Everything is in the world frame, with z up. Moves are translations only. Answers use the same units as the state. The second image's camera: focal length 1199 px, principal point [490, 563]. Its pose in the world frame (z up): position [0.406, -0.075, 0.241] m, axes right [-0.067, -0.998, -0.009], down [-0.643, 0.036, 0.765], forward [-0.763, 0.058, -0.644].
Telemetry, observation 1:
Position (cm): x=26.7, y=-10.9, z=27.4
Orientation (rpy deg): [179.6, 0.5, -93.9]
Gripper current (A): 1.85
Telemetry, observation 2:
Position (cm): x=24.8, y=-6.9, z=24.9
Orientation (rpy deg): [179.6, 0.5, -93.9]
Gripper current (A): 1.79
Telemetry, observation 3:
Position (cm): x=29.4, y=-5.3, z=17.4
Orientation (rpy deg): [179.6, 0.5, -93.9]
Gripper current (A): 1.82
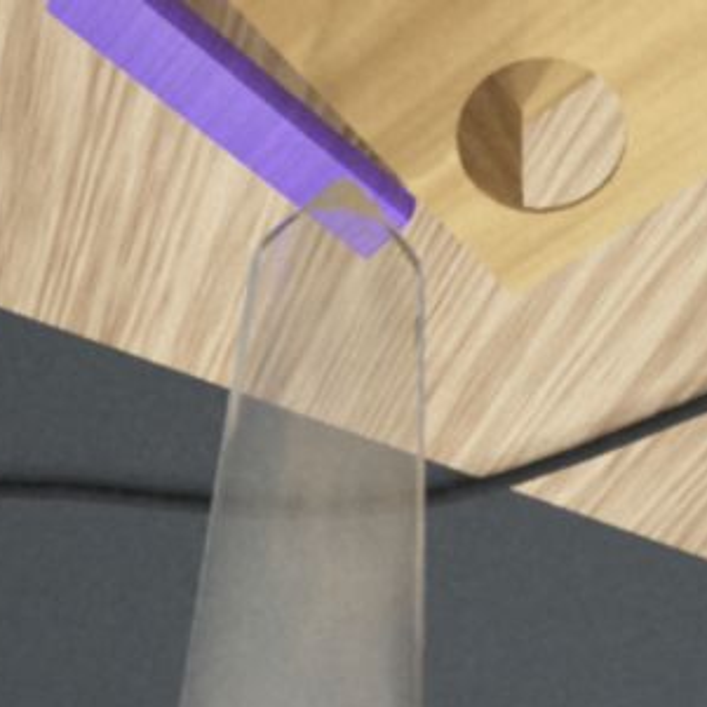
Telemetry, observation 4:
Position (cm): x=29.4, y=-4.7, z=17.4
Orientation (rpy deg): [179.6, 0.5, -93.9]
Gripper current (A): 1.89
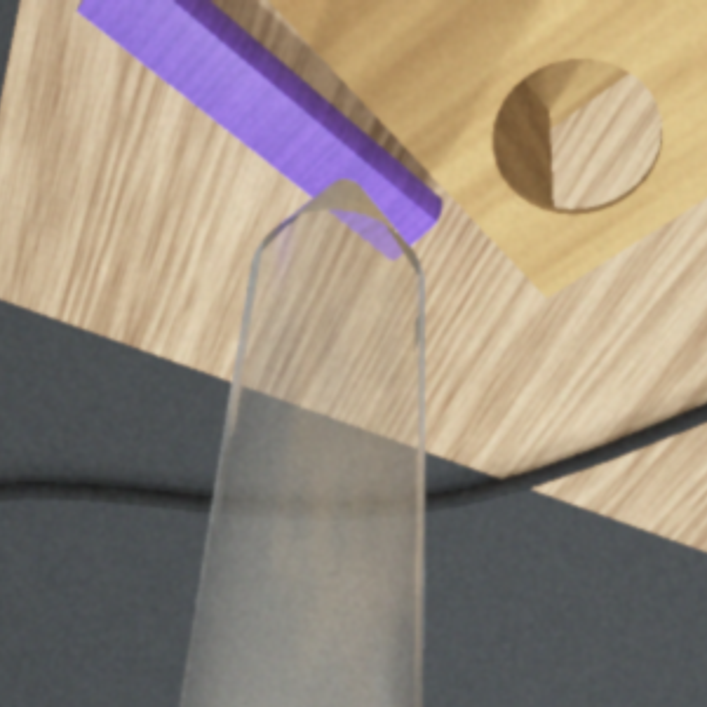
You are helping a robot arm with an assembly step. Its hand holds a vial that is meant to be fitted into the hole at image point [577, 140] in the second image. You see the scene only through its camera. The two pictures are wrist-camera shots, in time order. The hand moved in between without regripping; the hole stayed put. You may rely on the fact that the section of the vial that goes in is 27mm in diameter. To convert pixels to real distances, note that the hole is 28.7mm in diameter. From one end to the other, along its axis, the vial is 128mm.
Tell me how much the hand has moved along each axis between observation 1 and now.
x=2.7, y=6.2, z=-10.0
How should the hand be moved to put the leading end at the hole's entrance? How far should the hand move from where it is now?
x=0.3, y=-3.9, z=-0.8
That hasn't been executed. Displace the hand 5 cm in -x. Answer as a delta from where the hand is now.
x=-5.0, y=0.0, z=0.0
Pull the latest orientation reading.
[179.6, 0.5, -93.9]
